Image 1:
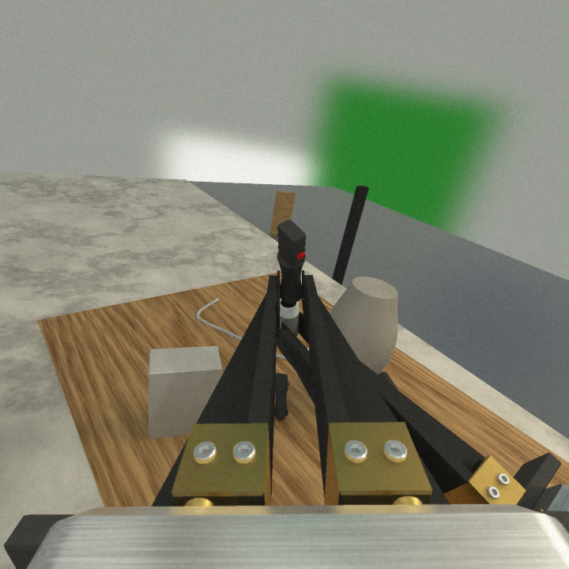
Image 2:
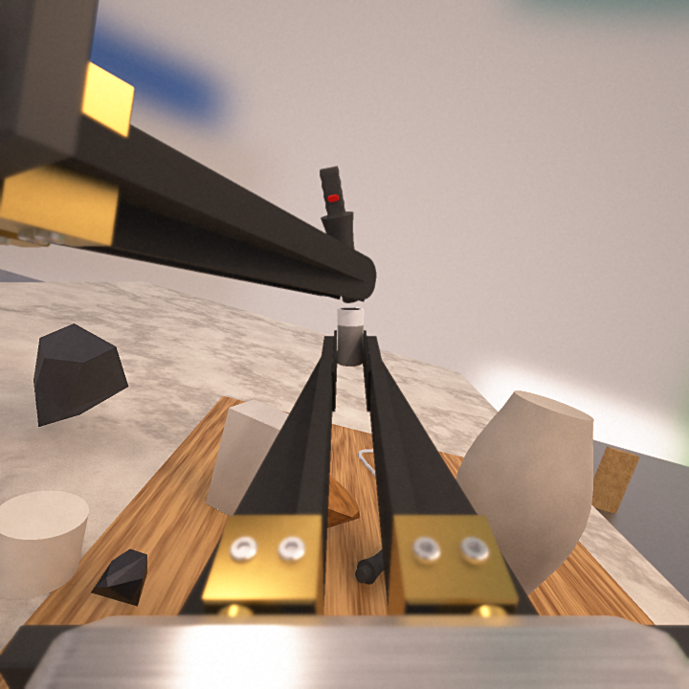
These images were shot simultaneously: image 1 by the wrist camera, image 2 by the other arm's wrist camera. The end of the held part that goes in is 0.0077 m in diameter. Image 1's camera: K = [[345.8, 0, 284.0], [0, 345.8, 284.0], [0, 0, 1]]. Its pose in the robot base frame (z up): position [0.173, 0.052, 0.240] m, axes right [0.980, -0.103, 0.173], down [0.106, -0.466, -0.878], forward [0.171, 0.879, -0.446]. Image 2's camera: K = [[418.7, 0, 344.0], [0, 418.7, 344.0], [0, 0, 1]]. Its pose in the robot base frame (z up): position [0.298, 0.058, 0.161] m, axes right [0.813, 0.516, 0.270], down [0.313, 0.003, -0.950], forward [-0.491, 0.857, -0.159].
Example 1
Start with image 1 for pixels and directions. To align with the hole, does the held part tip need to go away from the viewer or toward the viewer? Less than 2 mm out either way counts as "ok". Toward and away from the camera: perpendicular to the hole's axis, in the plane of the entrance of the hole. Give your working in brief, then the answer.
Image 1: leading end at [290, 298], hole at [288, 302]
Image 2: leading end at [351, 300], hole at [350, 308]
Let g be the gap along the axis, d the offset away from image 1's camera, and s the offset to the right in image 1
s ≈ 1.3 mm
In image 1 it looks 2.2 mm out along the axis: 0.75 g + 0.66 d = 2.2
In image 2 it looks 3.7 mm out along the axis: 0.99 g + 0.1 d - 0.07 s = 3.7
Solving: g = 3.9 mm, d = -1.2 mm
=> ok
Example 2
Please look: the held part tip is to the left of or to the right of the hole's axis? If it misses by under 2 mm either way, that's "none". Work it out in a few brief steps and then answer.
Leading end at [290, 298], hole at [288, 302]
Gap along the axis ≈ 4.0 mm
Pushed straight in, it lands at [290, 303]
Its miss has a component of 2.5 px to the right
Scale that way ≈ 1.85 px/mm
Offset = 2.5 / 1.85 = 1.4 mm
=> none
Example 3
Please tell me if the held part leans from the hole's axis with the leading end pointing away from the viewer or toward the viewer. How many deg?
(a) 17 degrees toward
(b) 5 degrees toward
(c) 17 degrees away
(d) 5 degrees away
c
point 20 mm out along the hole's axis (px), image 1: [288, 272]
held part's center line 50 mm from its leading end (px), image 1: [291, 233]
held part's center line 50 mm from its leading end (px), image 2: [329, 173]
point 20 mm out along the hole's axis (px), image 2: [351, 260]
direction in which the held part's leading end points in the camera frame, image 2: [0.17, 0.89, 0.42]
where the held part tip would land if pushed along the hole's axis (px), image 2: [351, 309]
